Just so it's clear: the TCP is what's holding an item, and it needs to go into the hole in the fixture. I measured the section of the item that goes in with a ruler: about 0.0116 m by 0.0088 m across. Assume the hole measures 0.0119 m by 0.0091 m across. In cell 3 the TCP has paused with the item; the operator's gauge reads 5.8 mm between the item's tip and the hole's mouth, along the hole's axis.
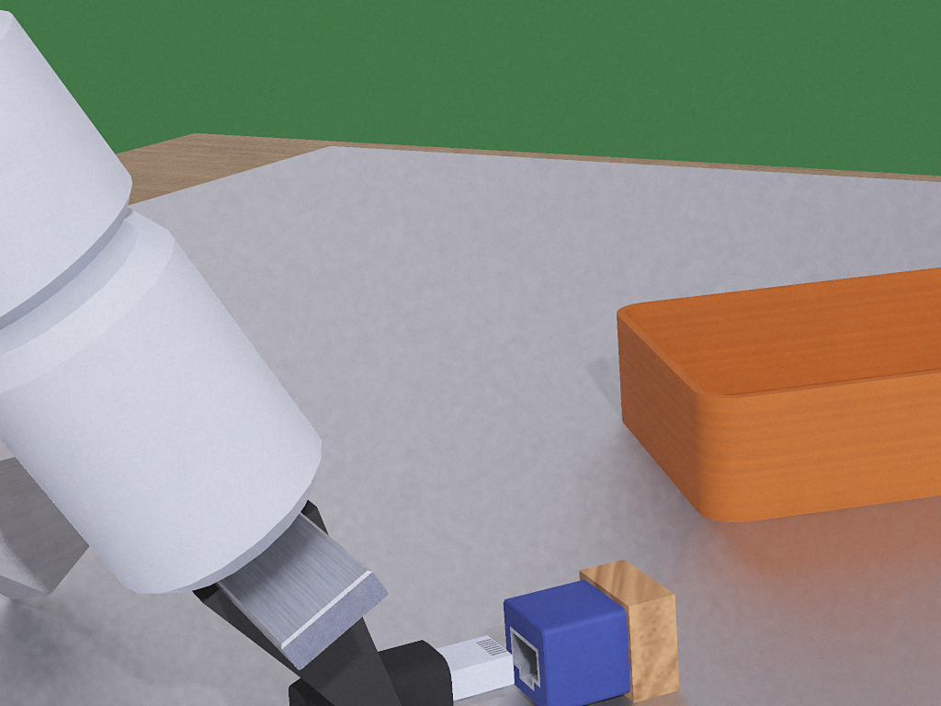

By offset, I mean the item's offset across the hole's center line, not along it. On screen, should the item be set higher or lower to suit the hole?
lower

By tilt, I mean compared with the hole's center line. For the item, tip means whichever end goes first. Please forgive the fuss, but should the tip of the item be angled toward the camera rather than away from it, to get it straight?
Yes

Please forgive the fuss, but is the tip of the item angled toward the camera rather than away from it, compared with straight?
No
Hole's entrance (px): (525, 656)
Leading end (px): (501, 659)
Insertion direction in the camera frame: [0.91, -0.18, 0.37]
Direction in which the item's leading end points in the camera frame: [0.90, -0.18, 0.40]
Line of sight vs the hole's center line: 69°
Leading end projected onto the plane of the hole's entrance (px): (526, 652)
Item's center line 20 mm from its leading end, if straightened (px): (414, 681)
